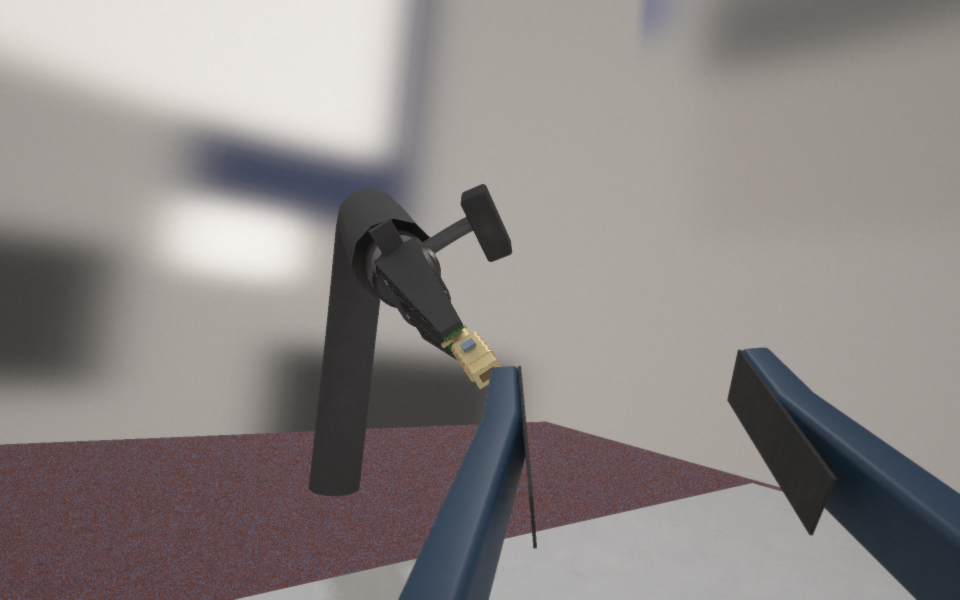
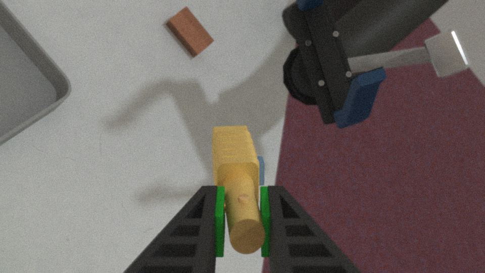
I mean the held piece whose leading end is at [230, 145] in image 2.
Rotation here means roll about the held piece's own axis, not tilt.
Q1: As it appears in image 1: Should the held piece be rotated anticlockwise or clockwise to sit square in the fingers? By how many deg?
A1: 0°
